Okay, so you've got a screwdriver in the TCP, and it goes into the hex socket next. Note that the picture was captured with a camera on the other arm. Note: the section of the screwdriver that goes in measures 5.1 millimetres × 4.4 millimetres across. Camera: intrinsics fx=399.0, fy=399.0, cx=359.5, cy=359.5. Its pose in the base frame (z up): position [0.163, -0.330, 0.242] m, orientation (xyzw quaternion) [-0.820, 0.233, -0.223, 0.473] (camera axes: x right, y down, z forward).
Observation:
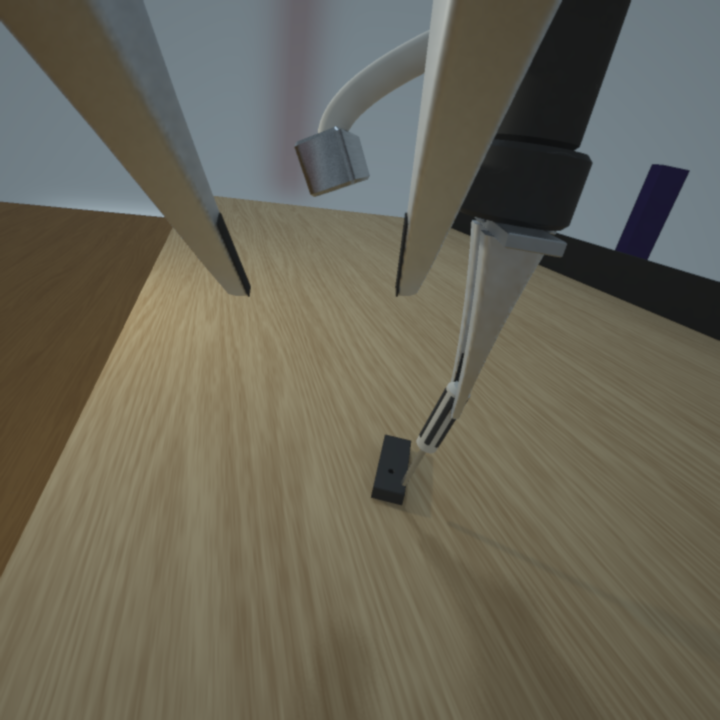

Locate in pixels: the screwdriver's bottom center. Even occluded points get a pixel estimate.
(403, 483)
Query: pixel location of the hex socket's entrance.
(391, 471)
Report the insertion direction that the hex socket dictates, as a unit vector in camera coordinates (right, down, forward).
[-0.14, 0.88, 0.45]
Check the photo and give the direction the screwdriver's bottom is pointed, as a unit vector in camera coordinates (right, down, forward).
[-0.30, 0.78, 0.56]
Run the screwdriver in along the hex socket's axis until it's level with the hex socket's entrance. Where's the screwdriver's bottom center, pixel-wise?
(401, 490)
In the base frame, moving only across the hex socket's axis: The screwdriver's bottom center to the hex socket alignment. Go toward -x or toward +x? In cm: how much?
0.67 cm +x
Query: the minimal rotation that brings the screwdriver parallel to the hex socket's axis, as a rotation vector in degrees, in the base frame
[-12, -2, 0]
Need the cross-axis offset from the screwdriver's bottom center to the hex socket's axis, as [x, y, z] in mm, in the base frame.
[6.7, 20.8, 0.0]
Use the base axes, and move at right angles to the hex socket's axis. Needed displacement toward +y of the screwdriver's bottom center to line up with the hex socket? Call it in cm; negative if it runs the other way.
+2.08
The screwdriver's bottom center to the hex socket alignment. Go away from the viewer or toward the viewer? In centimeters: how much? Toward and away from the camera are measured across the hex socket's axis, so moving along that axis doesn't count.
1.82 cm away
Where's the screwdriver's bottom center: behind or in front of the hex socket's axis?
in front
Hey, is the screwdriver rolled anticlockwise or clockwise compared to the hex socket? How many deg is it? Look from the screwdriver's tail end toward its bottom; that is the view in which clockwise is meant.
Can't tell exactly from this view: probably between 42.0° clockwise and 15.0° anticlockwise. A closer look or another angle would help.
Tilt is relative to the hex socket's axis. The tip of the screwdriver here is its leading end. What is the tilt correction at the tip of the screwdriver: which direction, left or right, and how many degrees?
Right, 10.8°
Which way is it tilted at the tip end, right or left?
left
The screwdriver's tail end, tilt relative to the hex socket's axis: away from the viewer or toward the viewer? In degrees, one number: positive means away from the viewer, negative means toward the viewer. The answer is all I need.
-5.6
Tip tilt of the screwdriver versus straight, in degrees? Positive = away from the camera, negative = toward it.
+5.6°
